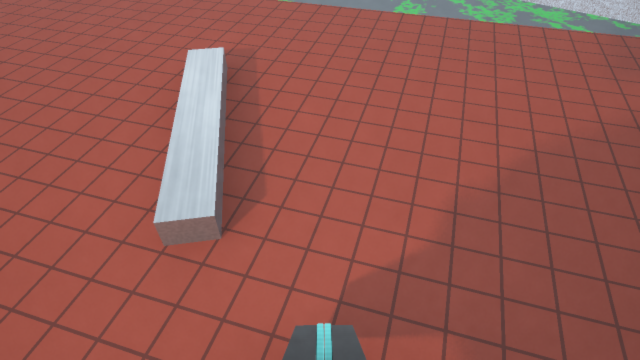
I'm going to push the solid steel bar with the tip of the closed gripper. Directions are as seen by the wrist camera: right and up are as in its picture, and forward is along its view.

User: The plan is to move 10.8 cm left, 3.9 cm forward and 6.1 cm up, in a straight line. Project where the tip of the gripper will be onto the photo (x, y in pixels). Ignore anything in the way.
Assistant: (48, 143)

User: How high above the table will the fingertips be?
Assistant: 2.7 cm

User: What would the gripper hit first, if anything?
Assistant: Nothing
